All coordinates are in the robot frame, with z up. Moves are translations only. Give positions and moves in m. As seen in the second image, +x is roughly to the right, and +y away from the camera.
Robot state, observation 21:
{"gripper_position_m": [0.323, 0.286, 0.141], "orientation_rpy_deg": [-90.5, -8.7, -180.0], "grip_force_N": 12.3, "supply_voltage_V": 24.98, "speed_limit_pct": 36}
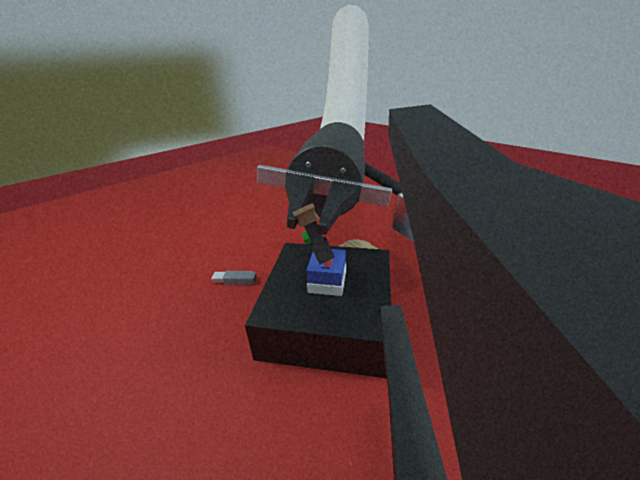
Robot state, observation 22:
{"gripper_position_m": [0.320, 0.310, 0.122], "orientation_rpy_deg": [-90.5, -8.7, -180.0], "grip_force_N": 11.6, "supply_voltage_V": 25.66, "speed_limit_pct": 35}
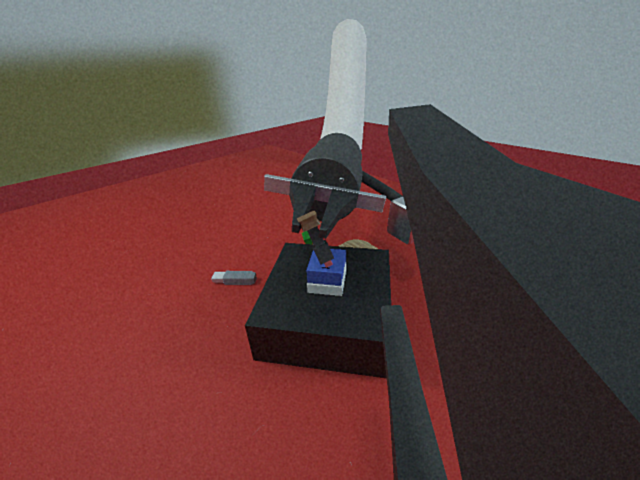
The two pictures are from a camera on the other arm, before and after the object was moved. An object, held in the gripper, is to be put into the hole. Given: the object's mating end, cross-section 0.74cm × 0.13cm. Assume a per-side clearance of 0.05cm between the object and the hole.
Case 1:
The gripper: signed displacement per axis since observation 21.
[-0.003, 0.024, -0.019]
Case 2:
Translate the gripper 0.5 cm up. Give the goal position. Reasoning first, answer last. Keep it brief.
Now at [0.320, 0.310, 0.122]
Move by [0.000, 0.000, 0.005]
x: 0.320 + 0.000 = 0.320
y: 0.310 + 0.000 = 0.310
z: 0.122 + 0.005 = 0.127
Final answer: [0.320, 0.310, 0.127]
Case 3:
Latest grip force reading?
11.6 N
